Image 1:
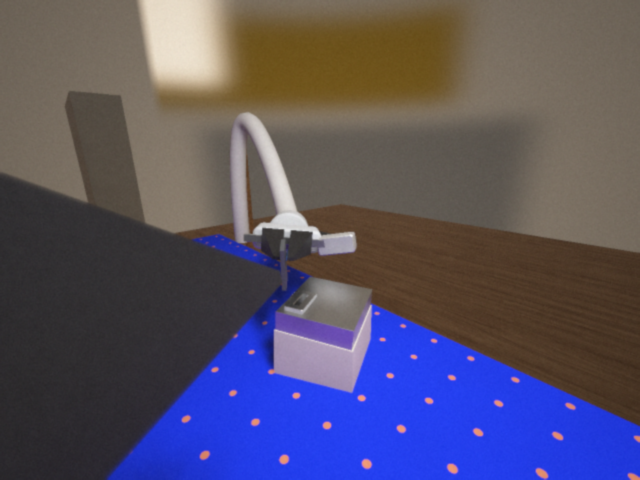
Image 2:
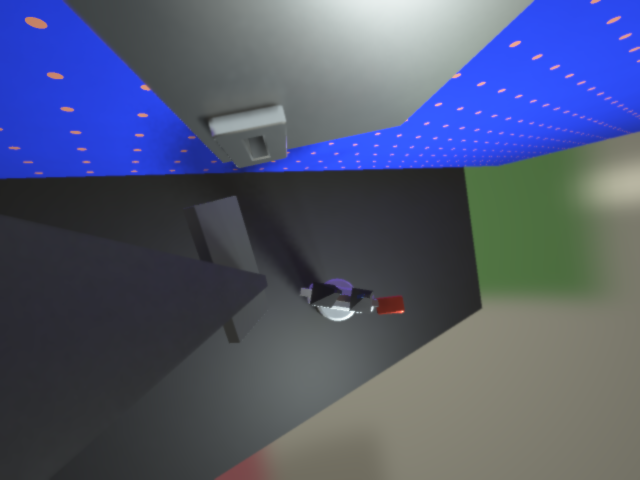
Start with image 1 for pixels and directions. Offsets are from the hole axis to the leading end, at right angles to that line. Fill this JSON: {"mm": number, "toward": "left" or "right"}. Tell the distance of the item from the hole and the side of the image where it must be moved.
{"mm": 18, "toward": "right"}
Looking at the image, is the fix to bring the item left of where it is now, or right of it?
The fix is to bring it right.
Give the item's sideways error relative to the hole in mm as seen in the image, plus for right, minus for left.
-18 mm
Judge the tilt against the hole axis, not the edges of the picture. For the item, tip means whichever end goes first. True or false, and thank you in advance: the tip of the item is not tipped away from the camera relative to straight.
False
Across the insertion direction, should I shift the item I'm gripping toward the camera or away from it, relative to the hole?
I should shift it toward the camera.
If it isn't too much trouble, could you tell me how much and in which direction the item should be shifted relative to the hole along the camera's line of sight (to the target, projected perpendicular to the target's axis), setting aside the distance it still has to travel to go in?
8 mm toward the camera
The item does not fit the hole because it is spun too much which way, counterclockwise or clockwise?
counterclockwise
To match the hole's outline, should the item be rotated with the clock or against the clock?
with
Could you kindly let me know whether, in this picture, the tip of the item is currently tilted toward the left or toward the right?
The tip is tilted toward the right.
